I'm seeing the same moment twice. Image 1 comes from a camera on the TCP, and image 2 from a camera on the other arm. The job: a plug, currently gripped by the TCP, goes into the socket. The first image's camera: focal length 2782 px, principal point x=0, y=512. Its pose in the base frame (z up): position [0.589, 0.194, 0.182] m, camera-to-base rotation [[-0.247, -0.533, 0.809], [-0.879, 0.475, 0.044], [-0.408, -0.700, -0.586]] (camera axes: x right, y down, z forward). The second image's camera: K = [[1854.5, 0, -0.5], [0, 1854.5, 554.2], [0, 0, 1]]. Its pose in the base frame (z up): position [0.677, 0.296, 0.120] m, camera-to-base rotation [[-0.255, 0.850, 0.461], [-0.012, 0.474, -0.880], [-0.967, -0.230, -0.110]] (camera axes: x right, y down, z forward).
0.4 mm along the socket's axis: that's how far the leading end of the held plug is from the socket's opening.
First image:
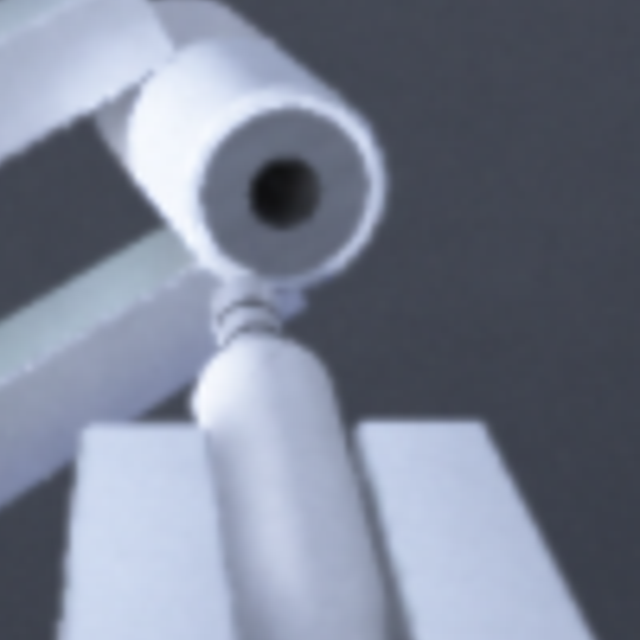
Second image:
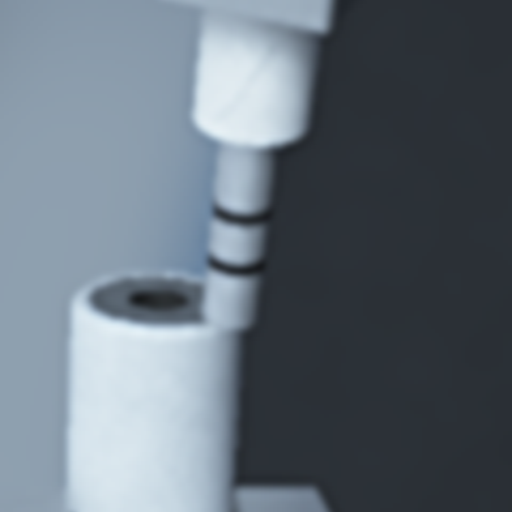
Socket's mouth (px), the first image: x=284, y=192
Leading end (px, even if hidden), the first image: x=243, y=300
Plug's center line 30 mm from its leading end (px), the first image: x=292, y=542
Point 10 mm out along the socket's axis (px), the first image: x=330, y=238
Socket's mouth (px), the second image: x=158, y=300
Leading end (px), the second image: x=229, y=321
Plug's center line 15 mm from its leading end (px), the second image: x=253, y=103
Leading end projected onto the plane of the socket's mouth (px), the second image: x=229, y=326
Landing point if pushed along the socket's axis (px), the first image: x=242, y=299
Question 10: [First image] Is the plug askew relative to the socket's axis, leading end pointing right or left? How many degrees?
Right, 8 degrees
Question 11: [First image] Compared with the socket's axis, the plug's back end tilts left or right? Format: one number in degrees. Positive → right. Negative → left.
-8
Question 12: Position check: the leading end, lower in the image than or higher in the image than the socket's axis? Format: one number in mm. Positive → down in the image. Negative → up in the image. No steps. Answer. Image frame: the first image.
+6
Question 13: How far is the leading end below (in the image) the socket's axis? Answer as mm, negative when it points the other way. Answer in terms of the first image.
+6
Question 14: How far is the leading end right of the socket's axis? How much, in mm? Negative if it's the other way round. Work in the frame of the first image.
-2
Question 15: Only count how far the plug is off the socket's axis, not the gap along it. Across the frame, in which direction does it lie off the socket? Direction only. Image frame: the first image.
left
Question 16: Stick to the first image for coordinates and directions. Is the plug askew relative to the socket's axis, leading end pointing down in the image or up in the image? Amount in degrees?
Up, 5 degrees
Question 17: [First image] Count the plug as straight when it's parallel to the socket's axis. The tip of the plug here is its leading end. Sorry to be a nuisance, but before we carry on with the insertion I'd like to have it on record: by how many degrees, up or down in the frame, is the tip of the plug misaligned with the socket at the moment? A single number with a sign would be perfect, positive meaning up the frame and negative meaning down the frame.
+5°
